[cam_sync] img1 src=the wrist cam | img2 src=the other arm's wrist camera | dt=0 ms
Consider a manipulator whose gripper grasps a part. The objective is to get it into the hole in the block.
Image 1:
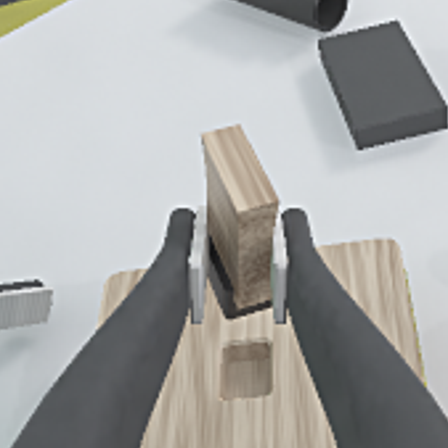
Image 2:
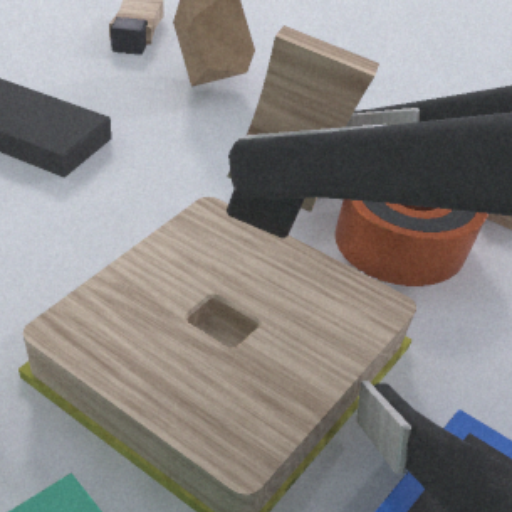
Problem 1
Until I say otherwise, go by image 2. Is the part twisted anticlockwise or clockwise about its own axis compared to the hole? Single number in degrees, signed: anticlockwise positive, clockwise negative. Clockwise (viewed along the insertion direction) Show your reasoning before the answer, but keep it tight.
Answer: Across its tip, its midline runs from (232, 204) to (289, 228)
Matched to the hole, that would run from (236, 200) to (285, 232)
So it's rolled about 20° anticlockwise
=> 20
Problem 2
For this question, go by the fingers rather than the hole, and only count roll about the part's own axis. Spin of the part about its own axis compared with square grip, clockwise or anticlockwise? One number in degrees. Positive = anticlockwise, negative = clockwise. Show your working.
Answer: Across its tip, its midline runs from (232, 204) to (289, 228)
Square in the fingers, that would run from (236, 200) to (285, 232)
So it's rolled about 20° anticlockwise
=> 20
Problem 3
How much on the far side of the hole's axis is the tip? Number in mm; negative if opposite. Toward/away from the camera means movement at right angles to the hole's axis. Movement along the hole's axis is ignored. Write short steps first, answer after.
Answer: Image 2: tip at (260, 216), hole at (222, 320)
Image 1: tip at (238, 287), hole at (244, 368)
Let g be the gap along the axis, d the offset away from image 2's camera, and s the offset to the right in image 2
s ≈ 5.4 mm
In image 2 it looks 22.5 mm out along the axis: 0.7 g + 0.71 d - 0.02 s = 22.5
In image 1 it looks 3.7 mm across the axis (right is positive): 0.96 d + 0.29 s = 3.7
Solving: g = 30.0 mm, d = 2.2 mm
=> 2.2
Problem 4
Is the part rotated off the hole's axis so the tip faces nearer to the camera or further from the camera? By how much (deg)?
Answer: nearer, 6°
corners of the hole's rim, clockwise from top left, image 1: (220, 344), (269, 339), (270, 393), (218, 399)
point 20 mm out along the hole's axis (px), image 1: (226, 309)
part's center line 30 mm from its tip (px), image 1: (238, 183)
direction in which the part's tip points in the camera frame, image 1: [0.00, 0.63, 0.77]
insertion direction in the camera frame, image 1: [0.19, 0.71, 0.67]
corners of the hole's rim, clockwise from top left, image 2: (184, 318), (212, 294), (260, 322), (233, 348)
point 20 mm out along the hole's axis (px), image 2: (230, 256)
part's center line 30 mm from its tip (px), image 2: (318, 74)
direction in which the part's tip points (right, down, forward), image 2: [-0.23, 0.64, 0.73]
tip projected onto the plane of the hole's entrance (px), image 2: (245, 316)
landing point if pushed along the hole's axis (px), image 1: (265, 378)
